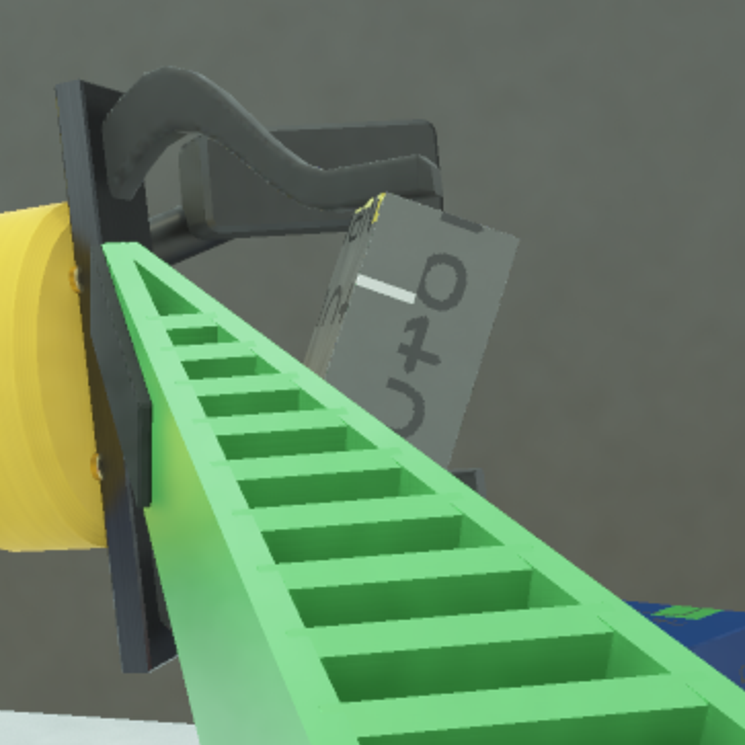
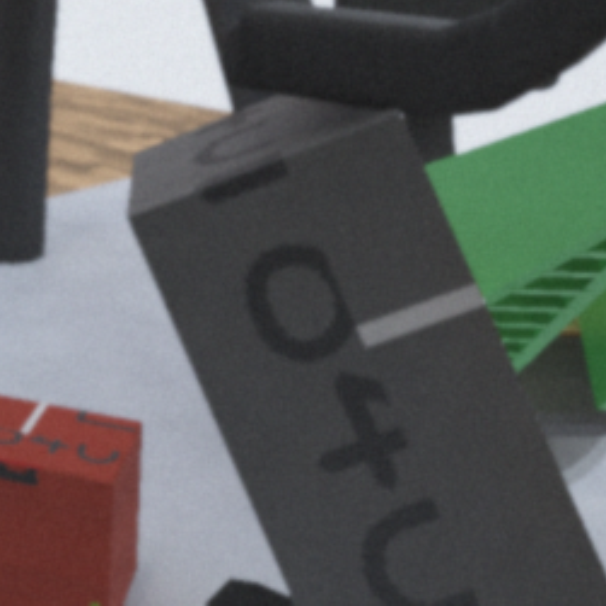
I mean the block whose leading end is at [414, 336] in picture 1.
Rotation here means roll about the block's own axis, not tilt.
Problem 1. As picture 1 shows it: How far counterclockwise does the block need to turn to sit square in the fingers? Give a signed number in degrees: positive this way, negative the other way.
+25.8
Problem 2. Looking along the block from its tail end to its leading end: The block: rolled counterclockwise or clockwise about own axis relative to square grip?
Counterclockwise
